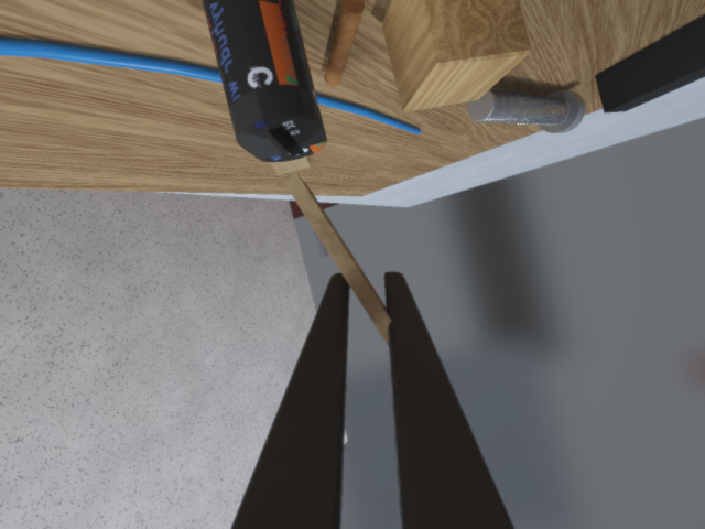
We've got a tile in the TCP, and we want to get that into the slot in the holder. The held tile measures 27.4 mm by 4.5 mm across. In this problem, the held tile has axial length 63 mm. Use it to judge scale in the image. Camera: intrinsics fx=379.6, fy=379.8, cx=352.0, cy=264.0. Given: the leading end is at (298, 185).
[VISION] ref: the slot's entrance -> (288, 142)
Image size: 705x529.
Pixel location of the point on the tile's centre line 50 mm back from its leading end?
(384, 320)
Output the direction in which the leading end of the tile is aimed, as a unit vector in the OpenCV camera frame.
[-0.54, -0.84, 0.03]
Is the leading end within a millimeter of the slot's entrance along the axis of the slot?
No
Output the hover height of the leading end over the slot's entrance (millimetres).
14 mm
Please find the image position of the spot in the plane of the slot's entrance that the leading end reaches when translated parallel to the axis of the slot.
(287, 141)
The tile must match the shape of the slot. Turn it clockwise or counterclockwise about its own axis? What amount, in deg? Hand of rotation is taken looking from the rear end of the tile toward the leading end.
Counterclockwise, 2.9°
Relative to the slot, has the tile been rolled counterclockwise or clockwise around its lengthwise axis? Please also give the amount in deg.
Clockwise, 2.9°
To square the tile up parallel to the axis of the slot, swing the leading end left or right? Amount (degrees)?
Right, 18.6°
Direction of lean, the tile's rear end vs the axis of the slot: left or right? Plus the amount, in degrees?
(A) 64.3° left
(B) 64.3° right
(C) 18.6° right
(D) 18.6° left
C
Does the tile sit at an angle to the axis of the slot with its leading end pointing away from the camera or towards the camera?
Away
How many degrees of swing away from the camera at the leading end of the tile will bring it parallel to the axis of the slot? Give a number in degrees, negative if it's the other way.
-3.6
